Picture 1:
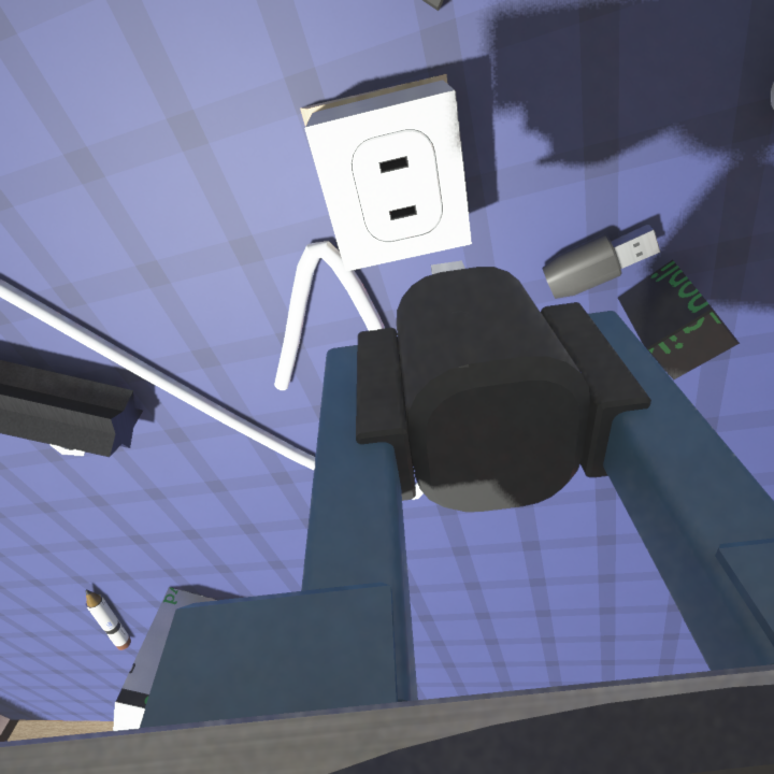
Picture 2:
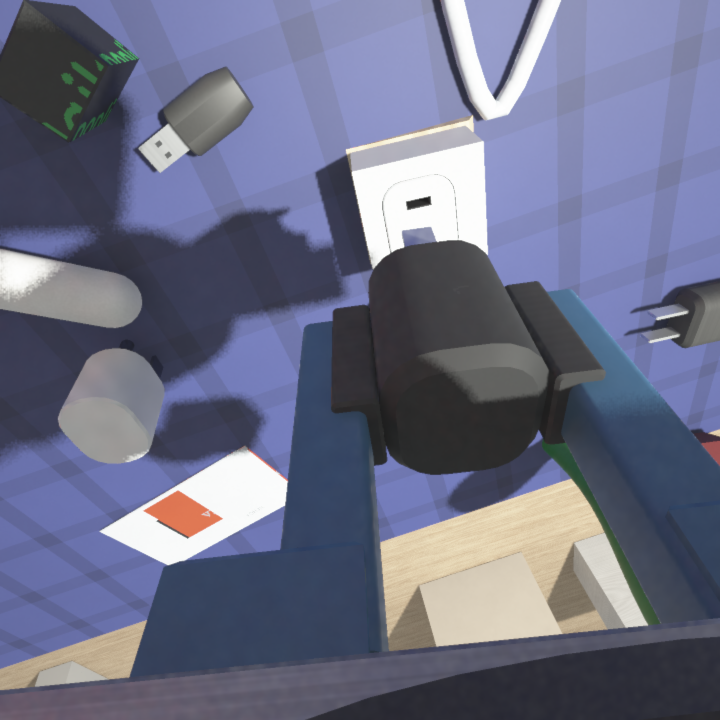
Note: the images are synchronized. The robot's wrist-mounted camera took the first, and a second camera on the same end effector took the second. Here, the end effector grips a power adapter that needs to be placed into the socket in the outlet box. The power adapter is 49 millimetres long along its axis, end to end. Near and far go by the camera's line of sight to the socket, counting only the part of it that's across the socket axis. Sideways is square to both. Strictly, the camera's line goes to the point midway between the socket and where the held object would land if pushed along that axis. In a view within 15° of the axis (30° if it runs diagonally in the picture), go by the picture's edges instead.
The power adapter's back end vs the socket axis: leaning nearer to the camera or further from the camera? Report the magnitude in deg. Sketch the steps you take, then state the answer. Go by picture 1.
If it were straight, the power adapter would be seen about 28° from end-on
It's seen about 26° from end-on
Its back end leans 28 - 26 = 2° nearer to the camera, so its tip points further from the camera
So: nearer, 2°
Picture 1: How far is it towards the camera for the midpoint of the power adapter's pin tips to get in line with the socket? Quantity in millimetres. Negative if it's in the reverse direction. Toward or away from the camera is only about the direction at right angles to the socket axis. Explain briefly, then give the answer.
Picture 1: tip at x=448, y=294, socket at x=398, y=189
Picture 2: tip at x=417, y=257, socket at x=421, y=223
Let g be the gap along the axis, d the offset away from picture 1's camera, and s the offset to the right in picture 1
s ≈ 5.2 mm
In picture 1 it looks 22.2 mm out along the axis: 0.28 g + 0.96 d - 0.06 s = 22.2
In picture 2 it looks 6.4 mm out along the axis: 0.39 g - 0.91 d - 0.14 s = 6.4
Solving: g = 43.4 mm, d = 10.8 mm
So: +10.8
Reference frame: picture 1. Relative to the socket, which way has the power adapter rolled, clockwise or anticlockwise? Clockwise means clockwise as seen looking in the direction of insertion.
clockwise
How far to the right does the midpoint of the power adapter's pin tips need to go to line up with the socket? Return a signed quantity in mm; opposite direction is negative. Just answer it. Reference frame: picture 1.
-5.2
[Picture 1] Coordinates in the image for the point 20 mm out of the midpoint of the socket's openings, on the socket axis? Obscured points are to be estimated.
x=403, y=214
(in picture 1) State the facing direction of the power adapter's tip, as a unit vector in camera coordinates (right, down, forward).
[-0.04, -0.58, 0.81]
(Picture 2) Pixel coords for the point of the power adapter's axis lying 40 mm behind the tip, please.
x=453, y=382
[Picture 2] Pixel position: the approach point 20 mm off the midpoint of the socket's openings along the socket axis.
x=431, y=250
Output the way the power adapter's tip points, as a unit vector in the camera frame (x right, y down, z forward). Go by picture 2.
[-0.05, -0.66, 0.75]
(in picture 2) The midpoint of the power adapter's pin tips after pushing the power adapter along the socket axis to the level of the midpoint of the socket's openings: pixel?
x=397, y=193
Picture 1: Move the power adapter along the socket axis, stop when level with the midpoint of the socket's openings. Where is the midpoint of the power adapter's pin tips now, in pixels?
x=426, y=222
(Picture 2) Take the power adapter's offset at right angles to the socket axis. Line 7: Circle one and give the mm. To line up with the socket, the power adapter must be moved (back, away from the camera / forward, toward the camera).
Back, away from the camera, 11.5 mm
